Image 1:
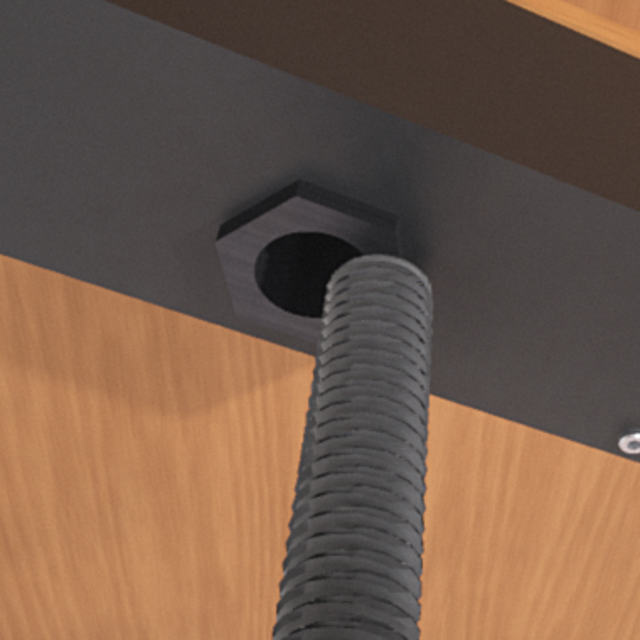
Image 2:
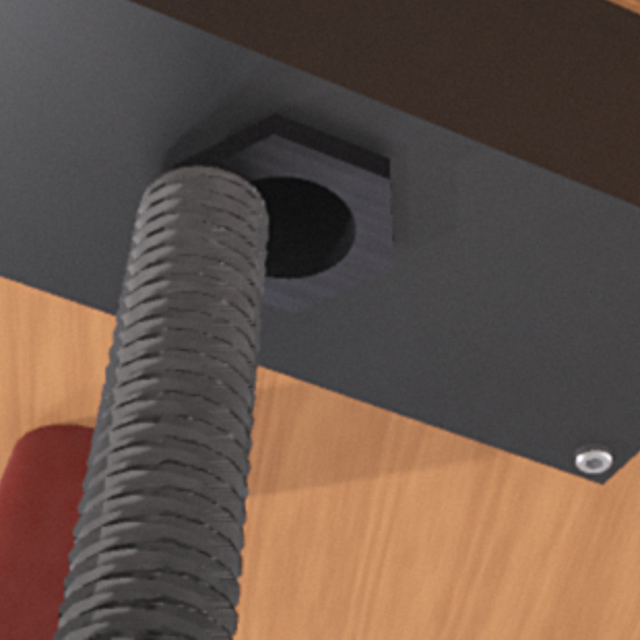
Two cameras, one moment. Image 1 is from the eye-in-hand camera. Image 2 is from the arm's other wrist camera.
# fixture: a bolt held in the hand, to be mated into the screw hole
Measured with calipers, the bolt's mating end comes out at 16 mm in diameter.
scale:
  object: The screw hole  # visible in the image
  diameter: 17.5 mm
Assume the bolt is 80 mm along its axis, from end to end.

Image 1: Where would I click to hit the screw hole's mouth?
(313, 276)
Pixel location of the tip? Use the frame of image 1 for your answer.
(380, 291)
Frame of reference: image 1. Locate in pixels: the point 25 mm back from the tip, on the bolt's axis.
(366, 429)
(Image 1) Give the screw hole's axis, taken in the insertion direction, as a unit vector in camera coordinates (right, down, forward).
[0.02, -0.57, 0.82]
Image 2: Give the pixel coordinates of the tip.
(203, 211)
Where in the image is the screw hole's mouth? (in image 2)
(284, 229)
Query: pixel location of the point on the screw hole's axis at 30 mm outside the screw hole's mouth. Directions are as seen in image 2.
(272, 440)
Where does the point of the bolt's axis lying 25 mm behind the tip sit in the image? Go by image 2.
(181, 380)
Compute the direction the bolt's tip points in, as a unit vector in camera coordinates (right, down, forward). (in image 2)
[0.05, -0.57, 0.82]
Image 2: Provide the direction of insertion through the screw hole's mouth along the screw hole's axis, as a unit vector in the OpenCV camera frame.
[0.05, -0.57, 0.82]
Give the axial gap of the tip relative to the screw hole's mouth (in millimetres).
0
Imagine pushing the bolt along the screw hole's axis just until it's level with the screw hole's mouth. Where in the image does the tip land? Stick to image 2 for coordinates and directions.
(203, 210)
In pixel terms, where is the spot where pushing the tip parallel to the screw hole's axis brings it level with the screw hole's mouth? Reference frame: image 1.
(380, 290)
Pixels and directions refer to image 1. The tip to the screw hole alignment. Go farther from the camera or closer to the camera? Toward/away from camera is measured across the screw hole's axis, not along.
closer
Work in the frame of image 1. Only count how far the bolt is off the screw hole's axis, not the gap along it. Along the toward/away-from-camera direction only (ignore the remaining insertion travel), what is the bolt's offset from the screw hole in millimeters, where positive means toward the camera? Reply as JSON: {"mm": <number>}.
{"mm": -1}
